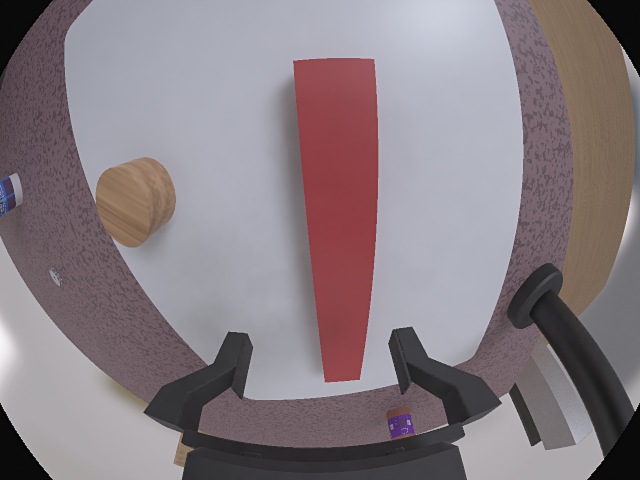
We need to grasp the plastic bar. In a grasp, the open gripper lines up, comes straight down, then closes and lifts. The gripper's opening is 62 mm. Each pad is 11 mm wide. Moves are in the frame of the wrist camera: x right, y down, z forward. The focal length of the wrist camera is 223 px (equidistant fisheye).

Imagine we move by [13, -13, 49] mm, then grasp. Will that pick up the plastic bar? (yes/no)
yes

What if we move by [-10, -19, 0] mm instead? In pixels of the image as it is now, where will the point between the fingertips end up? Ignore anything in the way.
[296, 299]

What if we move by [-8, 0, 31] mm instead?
[305, 317]

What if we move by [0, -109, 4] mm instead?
[320, 104]

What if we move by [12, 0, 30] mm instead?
[341, 318]

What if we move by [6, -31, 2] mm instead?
[335, 270]

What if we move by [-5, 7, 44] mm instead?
[311, 321]

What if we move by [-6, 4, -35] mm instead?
[300, 400]

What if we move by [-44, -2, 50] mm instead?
[254, 303]
